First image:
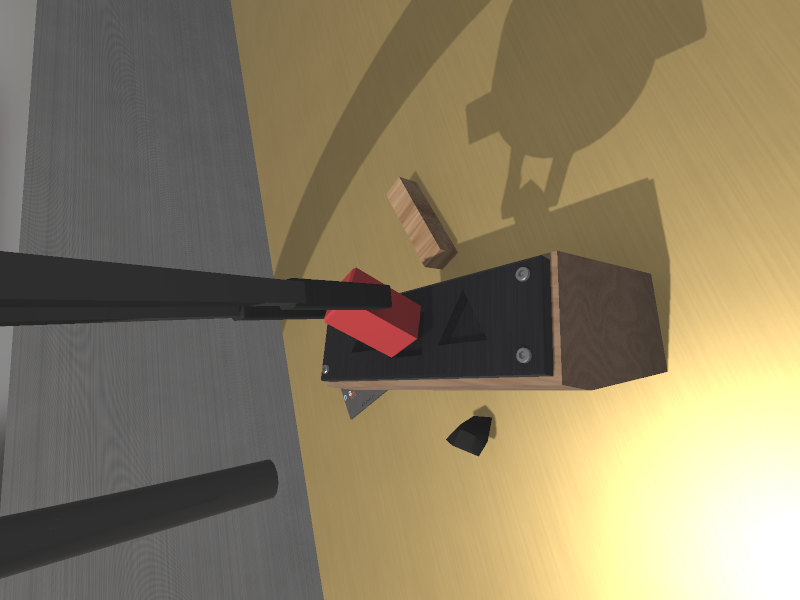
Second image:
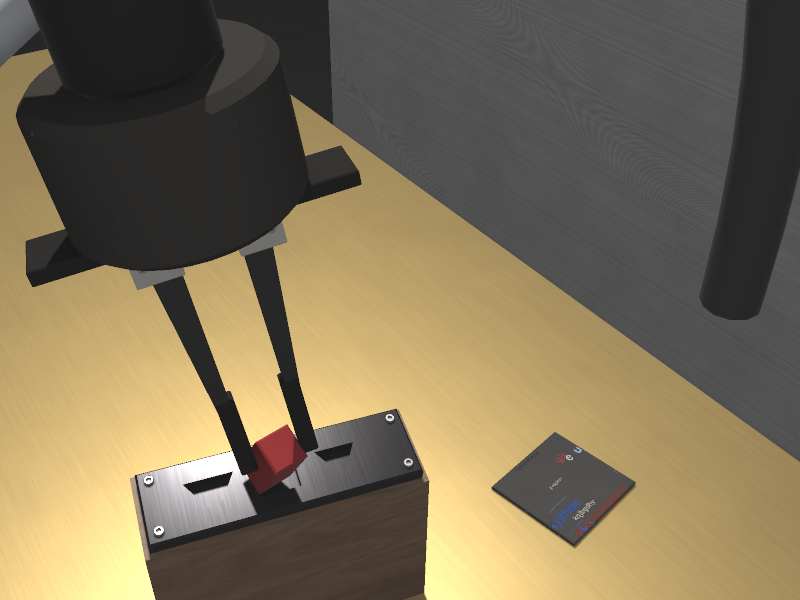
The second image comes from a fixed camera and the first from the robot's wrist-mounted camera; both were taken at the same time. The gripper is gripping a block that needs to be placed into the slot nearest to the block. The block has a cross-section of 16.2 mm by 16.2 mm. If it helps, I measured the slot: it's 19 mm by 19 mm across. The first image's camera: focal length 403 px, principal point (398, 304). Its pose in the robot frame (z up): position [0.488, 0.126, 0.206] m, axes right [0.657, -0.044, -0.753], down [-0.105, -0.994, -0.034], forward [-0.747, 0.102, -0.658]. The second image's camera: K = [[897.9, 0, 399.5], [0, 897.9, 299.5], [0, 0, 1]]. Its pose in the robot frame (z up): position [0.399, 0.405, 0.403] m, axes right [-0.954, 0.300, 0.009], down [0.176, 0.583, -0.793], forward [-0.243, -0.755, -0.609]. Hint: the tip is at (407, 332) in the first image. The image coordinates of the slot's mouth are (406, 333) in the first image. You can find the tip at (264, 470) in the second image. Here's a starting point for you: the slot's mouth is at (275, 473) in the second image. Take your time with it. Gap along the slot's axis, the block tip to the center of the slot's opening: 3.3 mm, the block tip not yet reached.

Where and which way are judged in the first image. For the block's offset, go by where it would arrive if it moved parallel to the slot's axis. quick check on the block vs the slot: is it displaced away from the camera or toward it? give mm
toward the camera, 4.7 mm
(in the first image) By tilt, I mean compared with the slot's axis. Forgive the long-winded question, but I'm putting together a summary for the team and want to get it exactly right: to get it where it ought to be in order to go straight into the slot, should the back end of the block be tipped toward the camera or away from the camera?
Toward
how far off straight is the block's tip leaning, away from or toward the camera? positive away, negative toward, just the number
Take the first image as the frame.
-16°
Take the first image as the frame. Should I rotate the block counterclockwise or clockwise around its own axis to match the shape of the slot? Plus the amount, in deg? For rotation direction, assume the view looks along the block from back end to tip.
clockwise, 20°
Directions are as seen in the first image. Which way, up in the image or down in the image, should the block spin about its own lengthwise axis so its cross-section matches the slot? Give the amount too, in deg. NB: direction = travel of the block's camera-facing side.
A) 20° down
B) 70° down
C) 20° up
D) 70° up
A
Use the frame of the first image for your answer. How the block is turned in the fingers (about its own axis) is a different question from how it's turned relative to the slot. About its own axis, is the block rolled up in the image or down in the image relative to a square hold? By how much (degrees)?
up, 14°
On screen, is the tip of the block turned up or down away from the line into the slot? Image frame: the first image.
down
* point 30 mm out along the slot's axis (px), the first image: (344, 317)
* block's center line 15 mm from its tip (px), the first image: (375, 314)
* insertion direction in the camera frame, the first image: [0.75, 0.22, 0.62]
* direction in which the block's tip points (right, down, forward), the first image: [0.81, 0.47, 0.35]
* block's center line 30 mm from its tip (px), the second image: (281, 449)
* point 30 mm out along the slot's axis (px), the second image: (273, 436)
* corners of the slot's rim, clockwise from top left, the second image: (249, 461), (290, 450), (301, 485), (259, 497)
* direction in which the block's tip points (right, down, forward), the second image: [-0.36, 0.44, 0.82]
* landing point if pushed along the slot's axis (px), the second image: (264, 474)
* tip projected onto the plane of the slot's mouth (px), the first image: (414, 334)
